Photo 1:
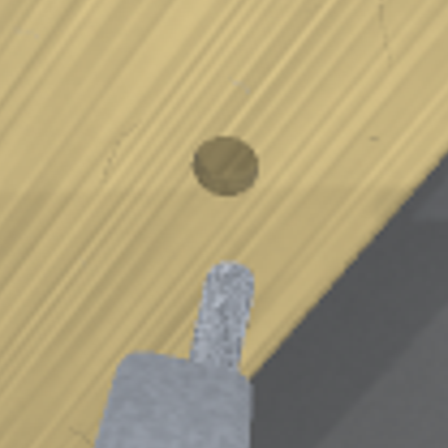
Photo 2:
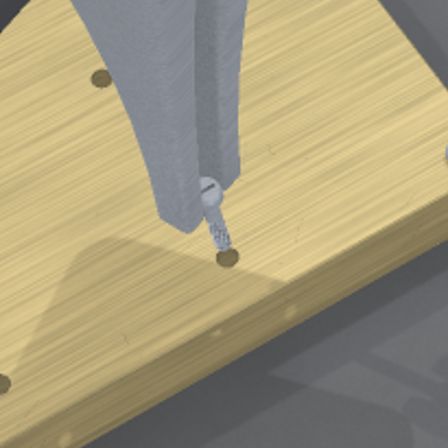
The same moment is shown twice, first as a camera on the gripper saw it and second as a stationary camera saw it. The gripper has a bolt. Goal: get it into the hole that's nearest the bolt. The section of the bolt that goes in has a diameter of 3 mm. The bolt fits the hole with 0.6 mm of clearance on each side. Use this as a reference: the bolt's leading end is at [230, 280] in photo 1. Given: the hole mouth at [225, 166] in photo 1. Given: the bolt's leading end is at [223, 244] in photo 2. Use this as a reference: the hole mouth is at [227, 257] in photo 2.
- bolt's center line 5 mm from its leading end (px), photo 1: [220, 329]
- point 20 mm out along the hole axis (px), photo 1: [187, 326]
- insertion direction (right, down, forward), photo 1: [0.13, -0.57, 0.81]
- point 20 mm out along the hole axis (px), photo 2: [217, 199]
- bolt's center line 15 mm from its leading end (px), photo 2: [210, 206]
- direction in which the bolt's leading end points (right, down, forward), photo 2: [0.04, 0.48, 0.88]
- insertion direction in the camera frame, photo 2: [-0.01, 0.56, 0.83]
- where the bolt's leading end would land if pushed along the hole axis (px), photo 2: [228, 272]
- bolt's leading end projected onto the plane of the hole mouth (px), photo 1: [247, 204]
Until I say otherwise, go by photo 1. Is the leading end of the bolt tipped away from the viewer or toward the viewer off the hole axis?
toward
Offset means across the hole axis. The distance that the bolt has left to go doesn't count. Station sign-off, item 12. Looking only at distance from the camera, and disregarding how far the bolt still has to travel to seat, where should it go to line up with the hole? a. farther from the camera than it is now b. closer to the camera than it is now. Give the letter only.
b
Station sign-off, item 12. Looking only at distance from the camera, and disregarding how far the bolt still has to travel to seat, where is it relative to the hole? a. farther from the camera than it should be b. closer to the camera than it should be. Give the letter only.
a
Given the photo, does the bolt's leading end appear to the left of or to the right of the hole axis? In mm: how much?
1.9 mm right
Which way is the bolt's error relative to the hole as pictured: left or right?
Right
